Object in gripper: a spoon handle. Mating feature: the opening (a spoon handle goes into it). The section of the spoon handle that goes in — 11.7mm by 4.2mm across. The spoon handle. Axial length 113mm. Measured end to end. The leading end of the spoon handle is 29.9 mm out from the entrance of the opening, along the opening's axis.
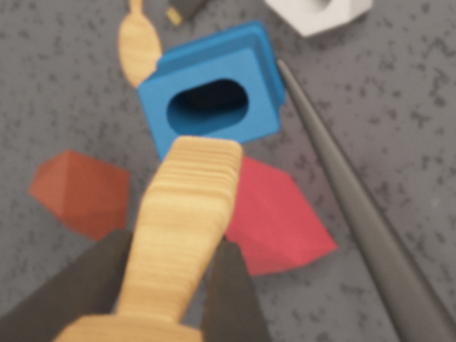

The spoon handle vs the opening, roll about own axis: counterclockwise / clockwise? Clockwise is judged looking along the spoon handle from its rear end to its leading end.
Clockwise
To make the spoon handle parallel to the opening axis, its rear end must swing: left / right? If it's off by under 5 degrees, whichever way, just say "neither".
neither
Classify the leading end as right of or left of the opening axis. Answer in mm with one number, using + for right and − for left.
3
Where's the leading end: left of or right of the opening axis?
Right
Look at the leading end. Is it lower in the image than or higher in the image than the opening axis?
Lower
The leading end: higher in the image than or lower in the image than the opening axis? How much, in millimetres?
1 mm lower
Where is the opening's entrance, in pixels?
(207, 108)
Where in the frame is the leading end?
(209, 146)
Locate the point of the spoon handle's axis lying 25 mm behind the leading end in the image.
(195, 184)
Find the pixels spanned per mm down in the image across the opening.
4.9
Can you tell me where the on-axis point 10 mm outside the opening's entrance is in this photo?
(203, 117)
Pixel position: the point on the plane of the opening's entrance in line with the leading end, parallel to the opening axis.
(220, 114)
